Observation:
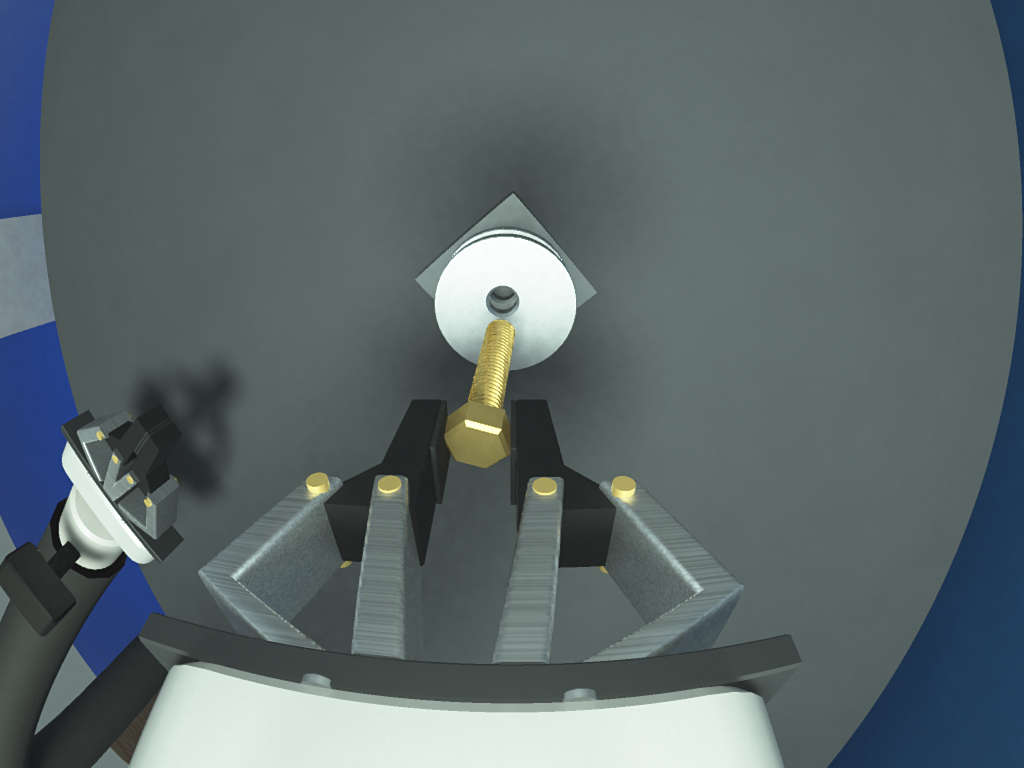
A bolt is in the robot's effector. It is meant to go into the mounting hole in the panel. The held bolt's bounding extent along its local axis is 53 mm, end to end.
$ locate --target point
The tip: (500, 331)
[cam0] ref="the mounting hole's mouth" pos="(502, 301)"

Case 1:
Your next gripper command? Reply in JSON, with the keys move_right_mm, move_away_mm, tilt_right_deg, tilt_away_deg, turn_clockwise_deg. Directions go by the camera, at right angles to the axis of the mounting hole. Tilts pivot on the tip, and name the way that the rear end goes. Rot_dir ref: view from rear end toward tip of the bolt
{"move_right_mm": 0.0, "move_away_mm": -0.7, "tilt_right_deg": 5, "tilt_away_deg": -12, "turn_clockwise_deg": 0}
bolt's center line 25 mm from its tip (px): (490, 378)
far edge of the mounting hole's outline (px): (501, 314)
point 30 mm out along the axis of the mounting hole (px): (500, 329)
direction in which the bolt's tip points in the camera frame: [0.10, -0.64, 0.76]
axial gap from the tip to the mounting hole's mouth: 30 mm
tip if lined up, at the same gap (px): (501, 329)
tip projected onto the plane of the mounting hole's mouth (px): (502, 303)
